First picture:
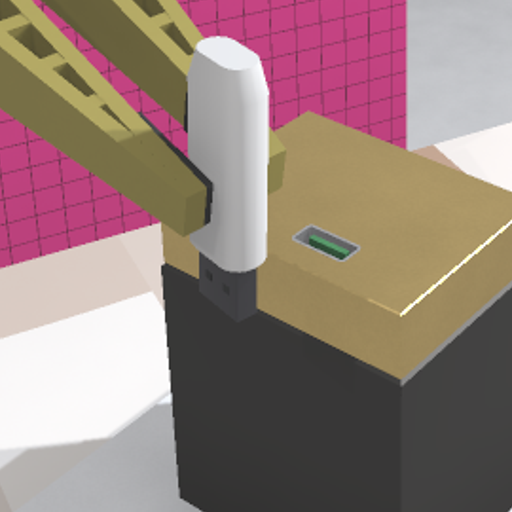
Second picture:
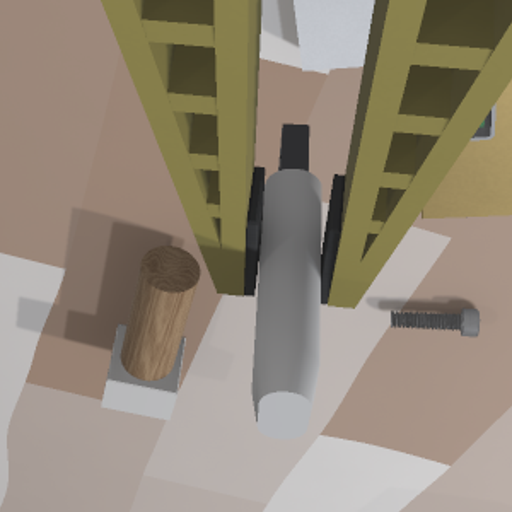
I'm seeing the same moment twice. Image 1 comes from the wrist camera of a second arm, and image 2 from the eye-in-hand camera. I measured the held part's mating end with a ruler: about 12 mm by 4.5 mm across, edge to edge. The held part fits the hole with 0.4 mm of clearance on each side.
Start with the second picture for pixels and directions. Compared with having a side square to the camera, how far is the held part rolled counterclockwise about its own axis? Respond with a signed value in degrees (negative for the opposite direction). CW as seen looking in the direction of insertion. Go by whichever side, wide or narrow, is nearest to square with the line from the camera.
-3
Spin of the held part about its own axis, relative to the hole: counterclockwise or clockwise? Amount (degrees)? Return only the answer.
10° clockwise
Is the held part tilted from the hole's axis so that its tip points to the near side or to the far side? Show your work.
If it were straight, the held part would be seen about 43° from end-on
It's seen about 45° from end-on
Its tail end leans 45 - 43 = 2° to the far side, so its tip points to the near side
Answer: near side
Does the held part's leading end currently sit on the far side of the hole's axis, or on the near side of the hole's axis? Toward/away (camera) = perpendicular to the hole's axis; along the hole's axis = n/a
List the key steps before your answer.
The second picture: tip at (293, 148), hole at (475, 108)
The first picture: tip at (227, 302), hole at (326, 243)
Let g be the gap along the axis, d the offset away from the second picture's camera, and s the offset to the right in the second picture
s ≈ -29.9 mm
In the second picture it looks 3.0 mm out along the axis: 0.65 g + 0.75 d + 0.09 s = 3.0
In the first picture it looks -9.8 mm out along the axis: 0.82 g - 0.4 d + 0.42 s = -9.8
Solving: g = 5.0 mm, d = 3.3 mm
Answer: far side
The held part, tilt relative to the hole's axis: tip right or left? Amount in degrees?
1° left
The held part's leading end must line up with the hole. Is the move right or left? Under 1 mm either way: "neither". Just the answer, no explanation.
right
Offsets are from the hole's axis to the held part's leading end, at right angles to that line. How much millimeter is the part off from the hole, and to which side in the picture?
29.9 mm to the left
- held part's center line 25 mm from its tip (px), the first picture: (227, 188)
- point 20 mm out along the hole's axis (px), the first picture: (324, 158)
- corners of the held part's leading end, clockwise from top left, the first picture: (198, 291), (218, 281), (257, 313), (237, 323)
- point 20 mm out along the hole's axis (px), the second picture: (483, 194)
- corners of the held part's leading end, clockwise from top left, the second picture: (282, 122), (309, 124), (303, 174), (278, 172)
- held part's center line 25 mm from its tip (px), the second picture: (289, 263)
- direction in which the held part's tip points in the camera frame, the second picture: [0.09, -0.78, 0.62]
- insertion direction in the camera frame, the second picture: [0.12, -0.75, 0.65]
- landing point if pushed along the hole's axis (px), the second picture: (295, 129)
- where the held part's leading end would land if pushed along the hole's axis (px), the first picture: (228, 324)
